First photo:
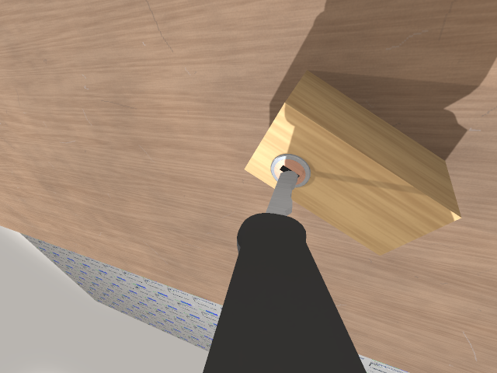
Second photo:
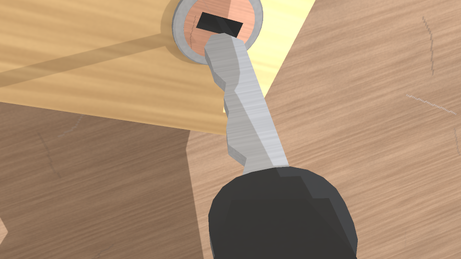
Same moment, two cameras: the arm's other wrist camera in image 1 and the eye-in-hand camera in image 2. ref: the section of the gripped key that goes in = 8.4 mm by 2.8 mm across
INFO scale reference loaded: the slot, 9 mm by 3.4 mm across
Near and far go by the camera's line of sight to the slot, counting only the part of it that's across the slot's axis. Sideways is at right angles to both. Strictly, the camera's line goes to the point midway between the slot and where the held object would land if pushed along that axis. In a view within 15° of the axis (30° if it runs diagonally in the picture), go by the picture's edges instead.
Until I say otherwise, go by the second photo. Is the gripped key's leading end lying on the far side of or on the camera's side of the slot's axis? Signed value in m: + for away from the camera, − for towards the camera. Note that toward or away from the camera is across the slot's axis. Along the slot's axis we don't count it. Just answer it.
0.001

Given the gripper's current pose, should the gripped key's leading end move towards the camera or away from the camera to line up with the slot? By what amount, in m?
towards, 0.001 m

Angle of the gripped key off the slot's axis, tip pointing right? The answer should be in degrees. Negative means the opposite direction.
10

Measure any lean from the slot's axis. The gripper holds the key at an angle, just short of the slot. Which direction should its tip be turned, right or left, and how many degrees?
Left, 10 degrees

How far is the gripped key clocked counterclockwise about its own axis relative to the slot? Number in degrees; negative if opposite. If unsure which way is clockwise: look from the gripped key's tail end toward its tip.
28

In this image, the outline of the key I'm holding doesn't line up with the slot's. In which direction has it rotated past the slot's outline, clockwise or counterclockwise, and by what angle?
Counterclockwise, 28°.

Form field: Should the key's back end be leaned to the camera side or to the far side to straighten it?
The back end should be leaned 7° to the camera side.

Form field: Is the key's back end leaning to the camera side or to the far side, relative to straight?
The back end leans 7° to the far side.

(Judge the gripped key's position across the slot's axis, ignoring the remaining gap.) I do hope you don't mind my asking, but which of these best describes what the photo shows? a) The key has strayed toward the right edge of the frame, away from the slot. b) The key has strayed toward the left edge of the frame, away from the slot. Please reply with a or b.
b

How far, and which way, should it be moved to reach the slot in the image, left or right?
2 mm right
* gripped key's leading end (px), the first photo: (291, 173)
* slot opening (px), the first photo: (289, 172)
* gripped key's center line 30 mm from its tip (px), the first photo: (278, 214)
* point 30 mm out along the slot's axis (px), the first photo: (268, 220)
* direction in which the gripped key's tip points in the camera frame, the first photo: [0.28, -0.50, 0.82]
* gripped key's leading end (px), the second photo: (218, 39)
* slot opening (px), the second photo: (219, 25)
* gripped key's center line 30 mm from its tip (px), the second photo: (258, 164)
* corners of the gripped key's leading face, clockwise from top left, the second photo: (211, 35), (224, 32), (224, 44), (211, 46)
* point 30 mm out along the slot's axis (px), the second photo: (280, 116)
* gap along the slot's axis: 0.002 m
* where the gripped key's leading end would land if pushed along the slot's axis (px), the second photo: (214, 33)
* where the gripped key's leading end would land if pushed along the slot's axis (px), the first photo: (292, 170)

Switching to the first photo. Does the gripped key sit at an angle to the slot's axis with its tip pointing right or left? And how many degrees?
left, 3 degrees
